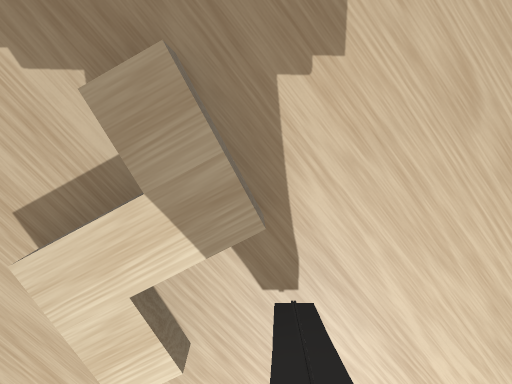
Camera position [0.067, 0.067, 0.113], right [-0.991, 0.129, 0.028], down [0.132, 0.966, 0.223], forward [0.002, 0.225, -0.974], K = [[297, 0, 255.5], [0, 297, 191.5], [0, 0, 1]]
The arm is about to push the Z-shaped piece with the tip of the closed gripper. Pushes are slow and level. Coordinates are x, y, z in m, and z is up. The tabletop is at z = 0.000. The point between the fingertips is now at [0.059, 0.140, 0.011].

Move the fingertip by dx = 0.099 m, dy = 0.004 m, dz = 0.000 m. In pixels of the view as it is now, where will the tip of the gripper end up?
[43, 355]

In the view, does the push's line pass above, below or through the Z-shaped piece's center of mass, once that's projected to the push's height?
Below it

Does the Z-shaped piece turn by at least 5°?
Yes
